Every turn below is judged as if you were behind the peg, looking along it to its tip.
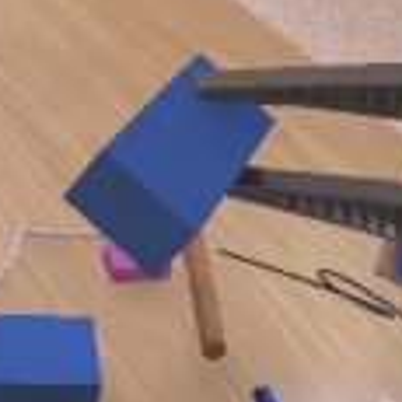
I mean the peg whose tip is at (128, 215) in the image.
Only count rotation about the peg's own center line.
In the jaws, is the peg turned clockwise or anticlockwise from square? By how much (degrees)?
Anticlockwise, 25.3°
